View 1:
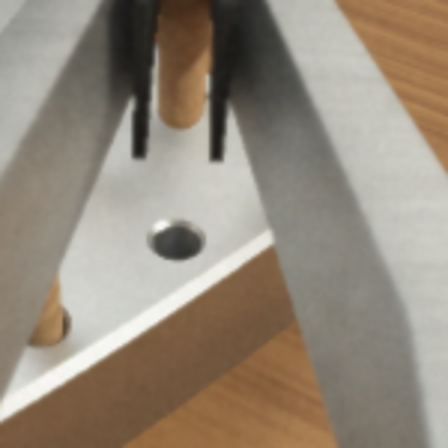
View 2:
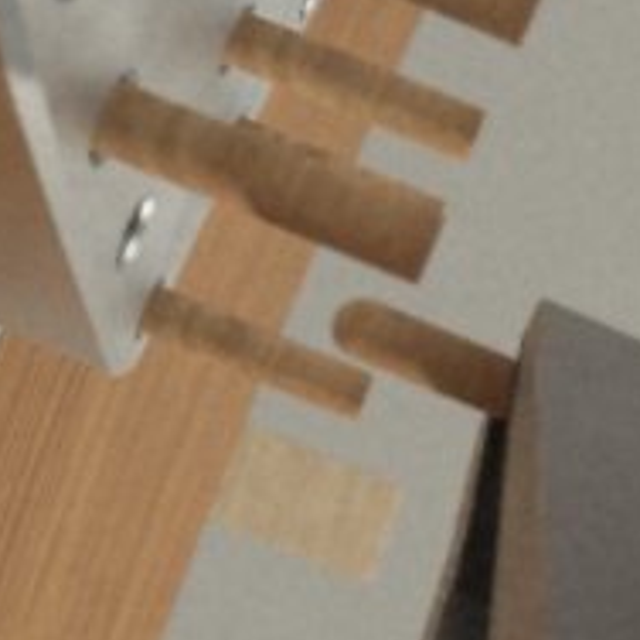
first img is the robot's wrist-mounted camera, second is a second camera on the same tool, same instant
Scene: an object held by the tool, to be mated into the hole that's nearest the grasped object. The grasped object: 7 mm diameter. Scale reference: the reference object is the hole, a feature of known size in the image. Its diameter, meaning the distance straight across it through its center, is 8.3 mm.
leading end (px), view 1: [179, 124]
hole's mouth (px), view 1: [176, 239]
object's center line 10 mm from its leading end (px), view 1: [182, 69]
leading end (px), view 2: [334, 316]
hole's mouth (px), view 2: [134, 231]
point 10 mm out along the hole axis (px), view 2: [211, 264]
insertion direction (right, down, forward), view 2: [-0.91, -0.38, -0.18]
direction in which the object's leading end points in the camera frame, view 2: [-0.91, -0.38, -0.18]
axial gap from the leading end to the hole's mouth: 25.5 mm
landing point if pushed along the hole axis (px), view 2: [131, 231]
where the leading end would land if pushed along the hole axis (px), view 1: [173, 244]
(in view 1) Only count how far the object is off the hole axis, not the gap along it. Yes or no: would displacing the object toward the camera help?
No
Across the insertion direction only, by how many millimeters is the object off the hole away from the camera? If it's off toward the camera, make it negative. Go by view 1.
-1.2 mm
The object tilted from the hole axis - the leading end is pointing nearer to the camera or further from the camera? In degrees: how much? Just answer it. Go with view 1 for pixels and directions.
0.0°
